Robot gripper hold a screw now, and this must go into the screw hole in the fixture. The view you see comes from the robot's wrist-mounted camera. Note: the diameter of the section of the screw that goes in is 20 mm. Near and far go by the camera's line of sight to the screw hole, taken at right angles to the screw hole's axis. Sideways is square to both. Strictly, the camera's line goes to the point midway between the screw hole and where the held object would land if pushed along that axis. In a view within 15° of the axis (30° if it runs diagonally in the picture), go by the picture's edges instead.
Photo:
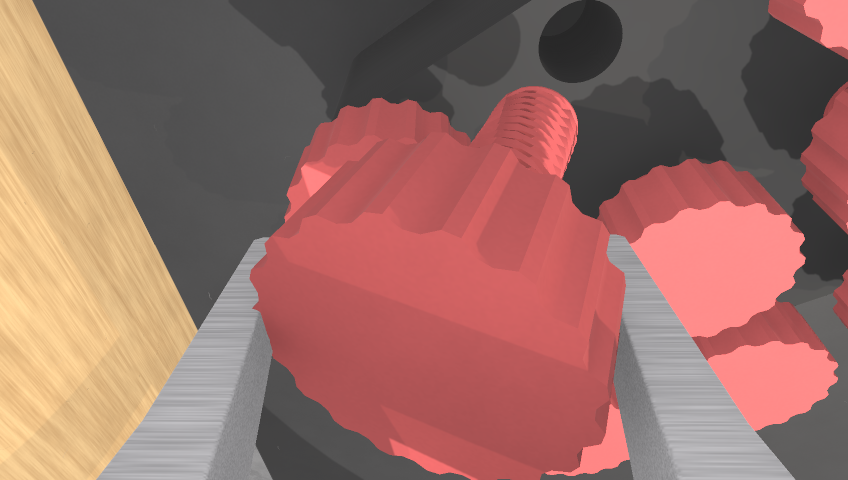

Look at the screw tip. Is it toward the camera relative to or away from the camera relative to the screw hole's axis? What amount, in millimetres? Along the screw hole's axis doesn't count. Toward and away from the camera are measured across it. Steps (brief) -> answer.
Tip at [535, 125], screw hole at [580, 43]
Gap along the axis ≈ 22.6 mm
Pushed straight in, it lands at [521, 86]
Its miss has a component of 9.0 px away from the camera
Scale that way ≈ 3.63 px/mm
Offset = 9.0 / 3.63 = 2.5 mm
=> away, 2.5 mm

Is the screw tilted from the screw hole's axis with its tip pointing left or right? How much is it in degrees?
right, 18°

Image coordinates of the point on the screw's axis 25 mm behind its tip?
[507, 180]

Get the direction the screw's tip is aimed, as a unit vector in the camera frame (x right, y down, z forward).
[0.39, -0.58, 0.72]

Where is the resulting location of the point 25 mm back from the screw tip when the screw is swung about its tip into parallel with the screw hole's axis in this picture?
[555, 185]
